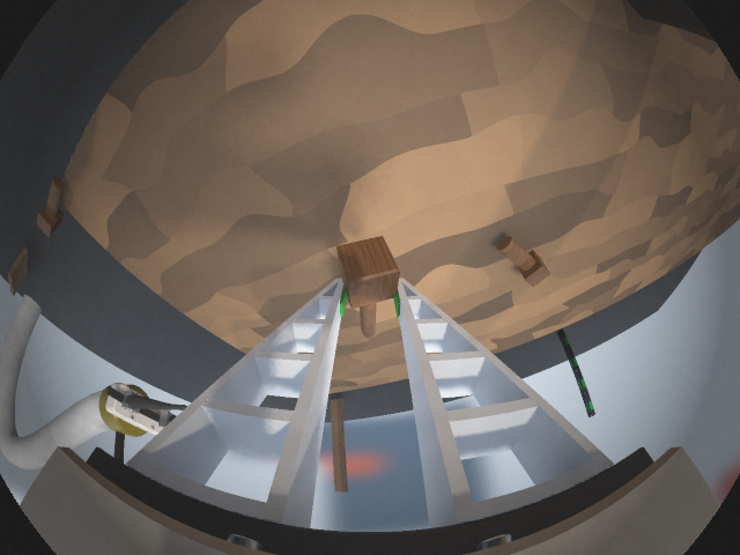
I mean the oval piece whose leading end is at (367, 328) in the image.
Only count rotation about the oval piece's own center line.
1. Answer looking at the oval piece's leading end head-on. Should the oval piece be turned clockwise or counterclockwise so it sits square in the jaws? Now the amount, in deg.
17° counterclockwise
